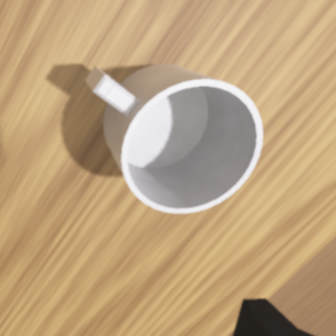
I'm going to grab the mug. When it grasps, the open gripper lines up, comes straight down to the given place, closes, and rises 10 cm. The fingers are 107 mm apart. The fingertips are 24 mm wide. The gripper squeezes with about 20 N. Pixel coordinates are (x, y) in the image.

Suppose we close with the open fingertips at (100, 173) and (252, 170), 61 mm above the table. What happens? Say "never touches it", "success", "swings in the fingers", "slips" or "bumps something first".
success
